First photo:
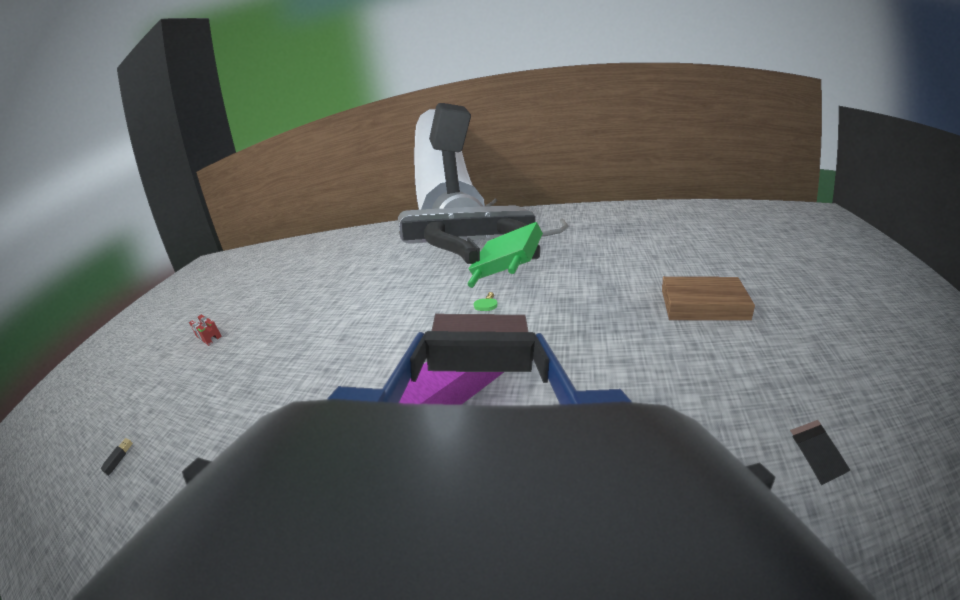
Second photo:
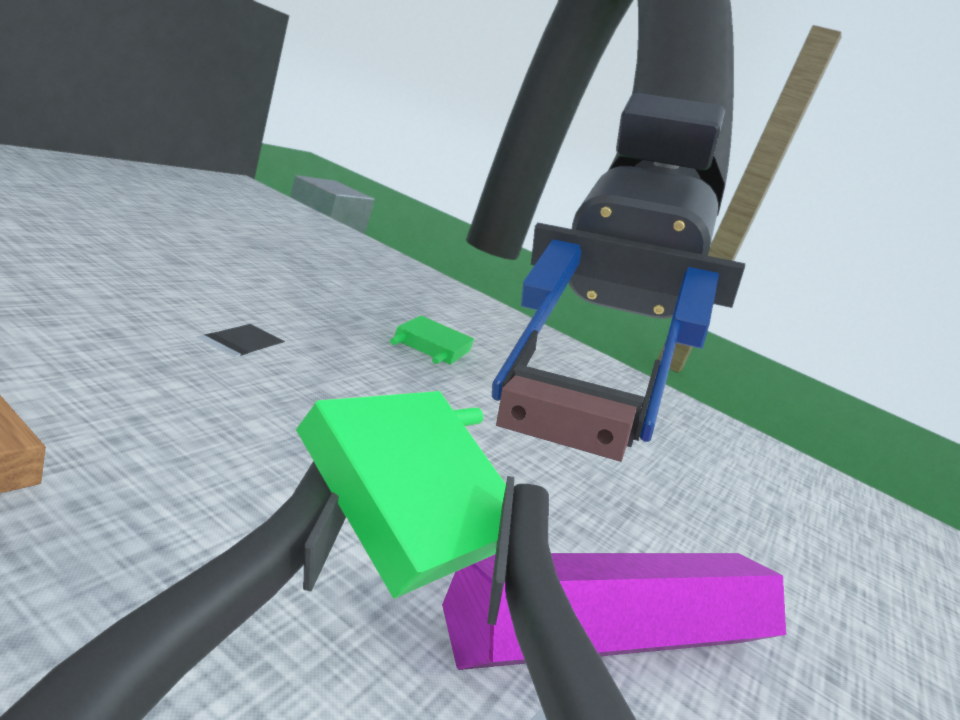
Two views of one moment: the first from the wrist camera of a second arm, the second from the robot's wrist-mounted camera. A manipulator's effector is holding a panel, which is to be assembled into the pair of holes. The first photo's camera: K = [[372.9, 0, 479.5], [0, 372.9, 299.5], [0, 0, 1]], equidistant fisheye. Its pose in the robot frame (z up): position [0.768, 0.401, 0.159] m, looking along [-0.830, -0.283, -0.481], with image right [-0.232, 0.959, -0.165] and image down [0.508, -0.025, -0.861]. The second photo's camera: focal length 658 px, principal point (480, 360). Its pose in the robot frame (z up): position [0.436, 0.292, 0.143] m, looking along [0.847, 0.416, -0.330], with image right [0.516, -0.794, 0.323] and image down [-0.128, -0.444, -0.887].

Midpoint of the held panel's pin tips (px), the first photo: (490, 278)
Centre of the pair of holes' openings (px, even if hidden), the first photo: (480, 326)
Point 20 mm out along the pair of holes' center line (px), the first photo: (480, 305)
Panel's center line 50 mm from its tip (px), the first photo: (512, 240)
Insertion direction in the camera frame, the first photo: [-0.01, 0.47, -0.88]
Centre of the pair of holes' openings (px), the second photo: (560, 424)
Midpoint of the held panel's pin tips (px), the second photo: (508, 457)
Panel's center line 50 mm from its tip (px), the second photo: (371, 491)
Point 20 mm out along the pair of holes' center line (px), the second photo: (546, 447)
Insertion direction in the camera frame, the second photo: [0.32, -0.24, 0.91]
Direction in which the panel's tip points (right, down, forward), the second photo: [0.58, -0.01, 0.81]
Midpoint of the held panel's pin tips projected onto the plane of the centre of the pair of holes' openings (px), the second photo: (546, 406)
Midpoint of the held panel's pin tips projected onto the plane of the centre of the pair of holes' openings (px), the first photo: (492, 317)
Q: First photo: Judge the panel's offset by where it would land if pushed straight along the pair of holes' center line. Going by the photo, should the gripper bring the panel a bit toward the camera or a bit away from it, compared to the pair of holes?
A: A bit away from the camera, 5 mm.
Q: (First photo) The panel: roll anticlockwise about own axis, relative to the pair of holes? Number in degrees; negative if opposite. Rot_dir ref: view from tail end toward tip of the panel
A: -31
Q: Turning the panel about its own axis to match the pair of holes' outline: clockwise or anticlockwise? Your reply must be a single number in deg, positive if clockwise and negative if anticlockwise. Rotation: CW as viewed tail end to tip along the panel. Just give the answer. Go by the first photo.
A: -31
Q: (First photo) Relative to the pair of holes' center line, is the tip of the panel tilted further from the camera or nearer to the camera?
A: Further
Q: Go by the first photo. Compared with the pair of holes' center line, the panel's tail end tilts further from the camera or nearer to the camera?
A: Nearer
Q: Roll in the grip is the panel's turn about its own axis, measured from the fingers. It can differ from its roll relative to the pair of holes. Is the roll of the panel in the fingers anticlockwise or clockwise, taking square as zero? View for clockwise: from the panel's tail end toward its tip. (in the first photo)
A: Clockwise
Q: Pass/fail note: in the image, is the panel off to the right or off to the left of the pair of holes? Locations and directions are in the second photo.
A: Off to the left
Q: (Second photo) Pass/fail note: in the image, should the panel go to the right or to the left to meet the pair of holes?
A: To the right
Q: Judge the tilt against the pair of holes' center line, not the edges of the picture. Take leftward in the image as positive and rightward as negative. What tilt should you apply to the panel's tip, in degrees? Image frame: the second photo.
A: 17°
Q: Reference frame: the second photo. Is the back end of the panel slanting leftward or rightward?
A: It slants leftward.
